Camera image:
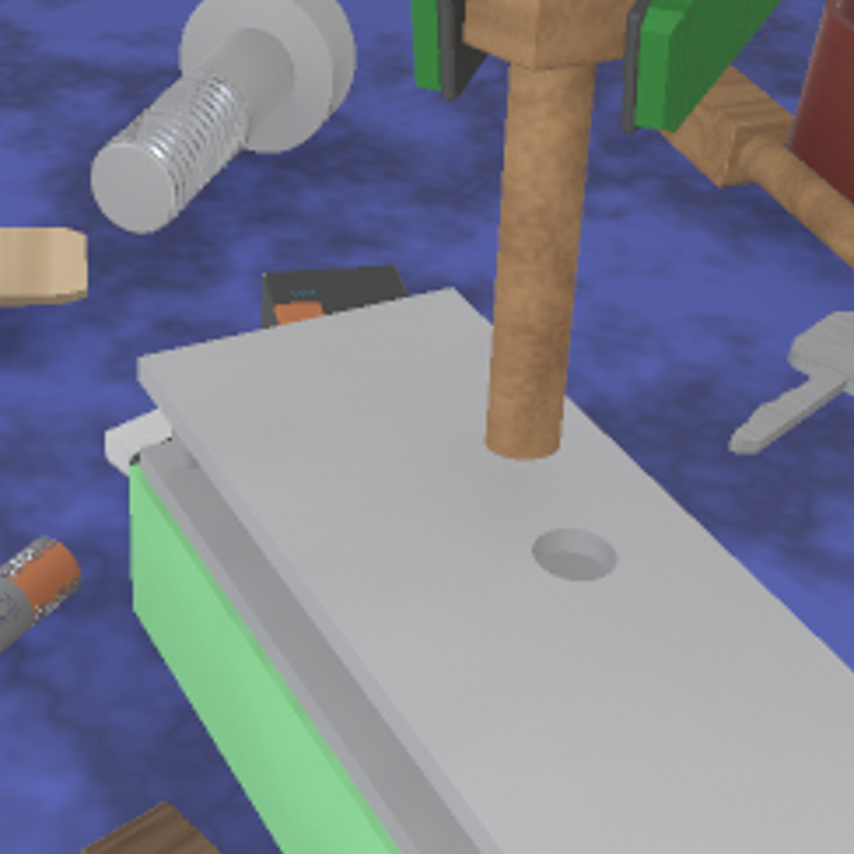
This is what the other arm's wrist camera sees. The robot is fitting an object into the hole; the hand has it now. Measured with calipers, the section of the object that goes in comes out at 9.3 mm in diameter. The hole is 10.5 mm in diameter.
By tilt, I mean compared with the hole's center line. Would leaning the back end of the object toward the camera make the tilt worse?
No
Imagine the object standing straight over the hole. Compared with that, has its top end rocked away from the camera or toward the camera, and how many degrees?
Away from the camera, 8 degrees.
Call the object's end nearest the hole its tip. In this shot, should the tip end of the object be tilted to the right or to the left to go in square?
It should be tilted to the left.
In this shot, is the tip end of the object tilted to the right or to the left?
It's tilted to the right.
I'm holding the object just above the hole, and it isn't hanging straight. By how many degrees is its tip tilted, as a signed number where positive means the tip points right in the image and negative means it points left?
5°
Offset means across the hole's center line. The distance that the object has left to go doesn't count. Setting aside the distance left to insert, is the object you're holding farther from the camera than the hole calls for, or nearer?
Farther
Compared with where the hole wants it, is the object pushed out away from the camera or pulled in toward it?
Pushed out
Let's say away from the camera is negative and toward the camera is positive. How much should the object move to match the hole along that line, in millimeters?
+10.2 mm
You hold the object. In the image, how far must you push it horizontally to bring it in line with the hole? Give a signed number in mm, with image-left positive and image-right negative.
-9.0 mm
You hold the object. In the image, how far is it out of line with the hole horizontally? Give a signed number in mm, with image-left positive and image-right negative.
+9.0 mm
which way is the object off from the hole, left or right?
left
